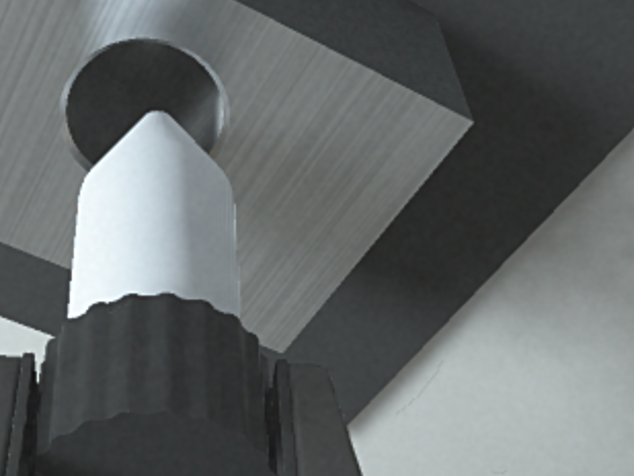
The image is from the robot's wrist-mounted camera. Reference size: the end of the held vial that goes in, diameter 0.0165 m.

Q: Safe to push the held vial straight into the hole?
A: No. Swing the held vial's tail end 2 degrees closer to the camera, pivoting on its tip. Move the held vial 2 mm left and 1 mm closer to the camera. Then guide it straight in.
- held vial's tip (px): (157, 126)
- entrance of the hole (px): (144, 119)
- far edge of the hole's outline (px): (141, 186)
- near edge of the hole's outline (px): (146, 44)
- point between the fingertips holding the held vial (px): (154, 378)
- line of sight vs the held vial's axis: 34 degrees
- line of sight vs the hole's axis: 31 degrees
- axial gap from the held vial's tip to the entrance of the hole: 0 mm
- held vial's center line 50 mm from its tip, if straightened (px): (146, 453)
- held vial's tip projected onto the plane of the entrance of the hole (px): (157, 125)
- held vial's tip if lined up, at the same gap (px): (144, 120)
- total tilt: 3 degrees
